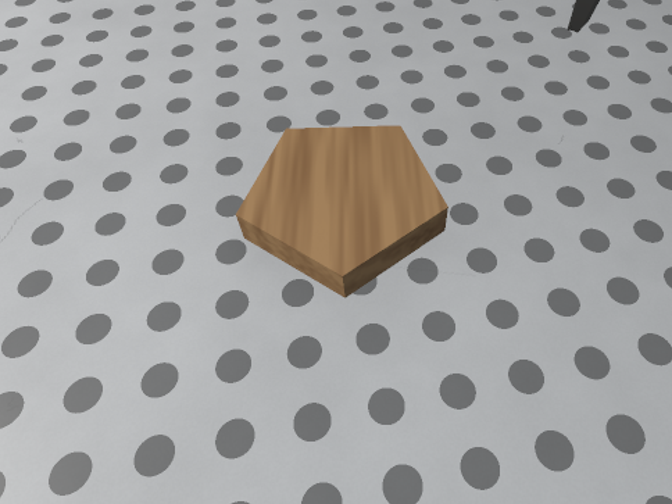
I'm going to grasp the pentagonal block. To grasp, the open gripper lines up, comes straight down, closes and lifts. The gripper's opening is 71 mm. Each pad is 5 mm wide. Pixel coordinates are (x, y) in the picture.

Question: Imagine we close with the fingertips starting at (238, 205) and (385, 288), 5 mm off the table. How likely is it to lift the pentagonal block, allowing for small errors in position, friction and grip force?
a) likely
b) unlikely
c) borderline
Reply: a
